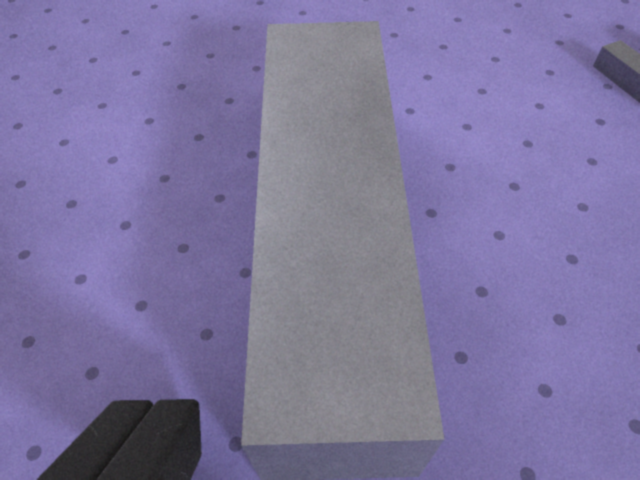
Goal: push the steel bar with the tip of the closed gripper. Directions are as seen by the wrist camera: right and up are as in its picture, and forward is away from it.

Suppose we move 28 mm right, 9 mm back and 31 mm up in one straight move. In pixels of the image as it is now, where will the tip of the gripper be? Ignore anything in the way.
(280, 290)

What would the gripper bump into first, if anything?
The steel bar

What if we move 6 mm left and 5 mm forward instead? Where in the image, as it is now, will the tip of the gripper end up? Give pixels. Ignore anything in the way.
(137, 421)
